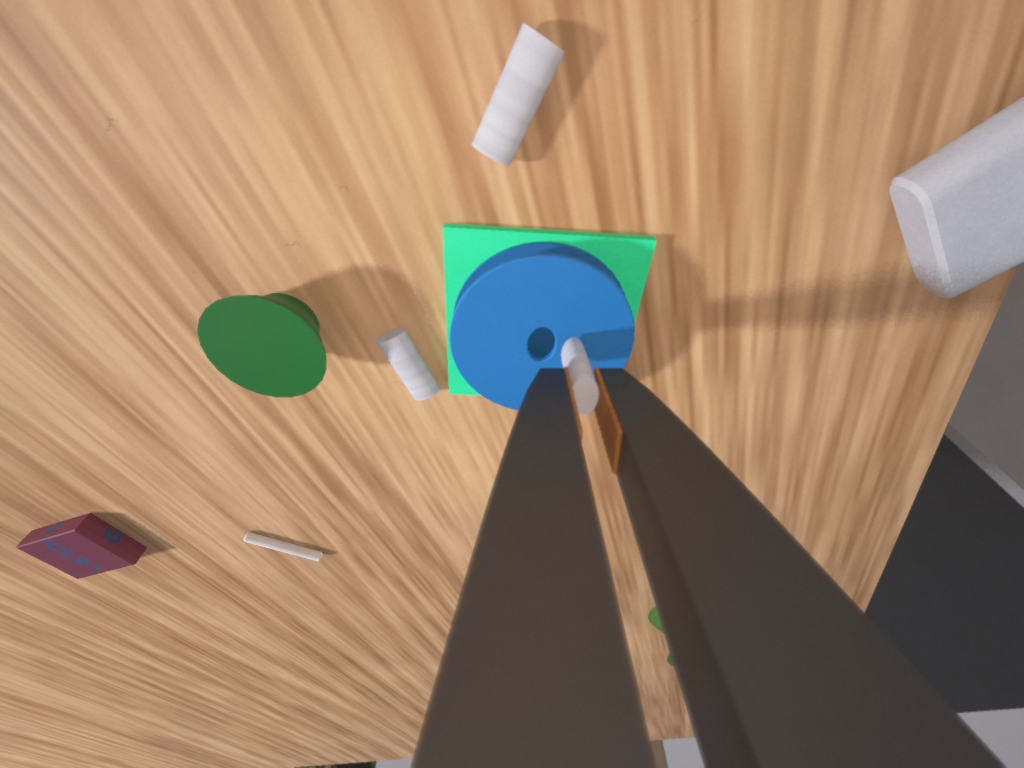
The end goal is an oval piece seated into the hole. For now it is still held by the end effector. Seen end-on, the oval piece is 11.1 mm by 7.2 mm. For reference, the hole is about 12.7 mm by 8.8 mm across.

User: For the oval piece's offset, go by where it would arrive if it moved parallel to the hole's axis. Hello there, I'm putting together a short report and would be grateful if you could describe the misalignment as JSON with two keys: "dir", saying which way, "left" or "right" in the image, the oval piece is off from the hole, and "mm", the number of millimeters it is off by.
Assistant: {"dir": "right", "mm": 9.3}
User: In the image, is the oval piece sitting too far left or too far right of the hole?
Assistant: Right
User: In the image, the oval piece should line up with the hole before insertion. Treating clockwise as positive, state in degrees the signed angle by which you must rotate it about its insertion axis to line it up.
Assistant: +4°
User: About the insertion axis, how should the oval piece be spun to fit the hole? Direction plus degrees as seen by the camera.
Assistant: CW 4°
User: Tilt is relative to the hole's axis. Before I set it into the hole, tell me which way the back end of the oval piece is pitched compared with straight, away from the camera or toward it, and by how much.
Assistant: Toward the camera by 12°
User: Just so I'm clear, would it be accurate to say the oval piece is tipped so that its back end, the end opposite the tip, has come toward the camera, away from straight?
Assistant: Yes
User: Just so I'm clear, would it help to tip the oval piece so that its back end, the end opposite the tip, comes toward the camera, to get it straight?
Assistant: No
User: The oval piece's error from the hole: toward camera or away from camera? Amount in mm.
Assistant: Away from camera, 2.8 mm.
